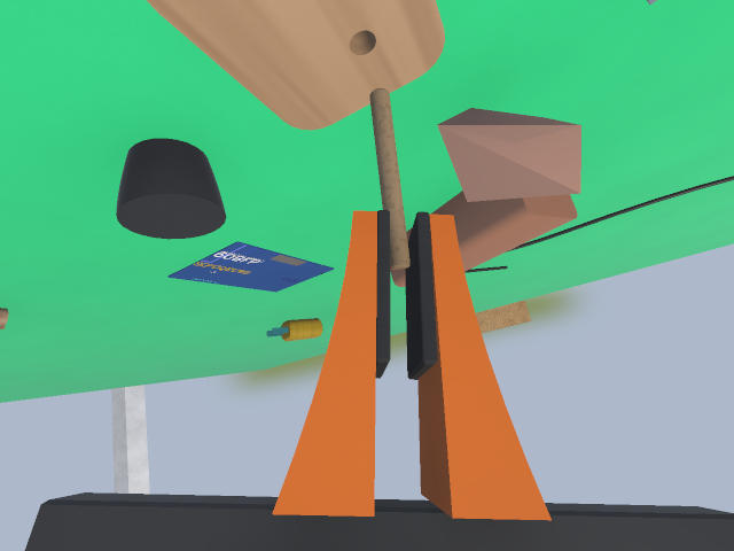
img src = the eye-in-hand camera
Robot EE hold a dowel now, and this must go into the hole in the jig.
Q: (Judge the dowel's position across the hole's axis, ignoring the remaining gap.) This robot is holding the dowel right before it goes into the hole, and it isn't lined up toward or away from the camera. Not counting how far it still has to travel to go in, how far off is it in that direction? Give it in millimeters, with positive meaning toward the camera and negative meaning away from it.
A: -10 mm
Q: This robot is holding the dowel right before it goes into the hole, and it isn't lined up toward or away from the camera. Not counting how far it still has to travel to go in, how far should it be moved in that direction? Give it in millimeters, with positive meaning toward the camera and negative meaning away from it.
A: +10 mm
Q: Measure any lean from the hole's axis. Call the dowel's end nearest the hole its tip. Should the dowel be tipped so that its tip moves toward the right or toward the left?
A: Its tip should move toward the left.
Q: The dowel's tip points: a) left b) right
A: b
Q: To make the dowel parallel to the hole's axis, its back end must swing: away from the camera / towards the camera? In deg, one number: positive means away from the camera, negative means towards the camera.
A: -7
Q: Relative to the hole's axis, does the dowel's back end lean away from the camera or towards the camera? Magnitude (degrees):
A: Away, 7°
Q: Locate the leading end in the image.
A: [379, 93]
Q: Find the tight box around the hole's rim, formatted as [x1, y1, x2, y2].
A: [349, 30, 376, 55]
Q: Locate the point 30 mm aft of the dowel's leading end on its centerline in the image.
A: [395, 231]
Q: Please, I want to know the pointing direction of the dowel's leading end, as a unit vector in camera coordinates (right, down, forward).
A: [-0.11, -0.99, 0.12]
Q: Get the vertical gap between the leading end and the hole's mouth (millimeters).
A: 3 mm
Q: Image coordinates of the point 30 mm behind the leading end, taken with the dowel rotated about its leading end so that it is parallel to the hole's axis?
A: [415, 220]
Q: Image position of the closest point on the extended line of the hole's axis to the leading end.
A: [366, 57]
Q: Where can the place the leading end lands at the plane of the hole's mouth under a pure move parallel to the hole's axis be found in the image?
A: [375, 80]
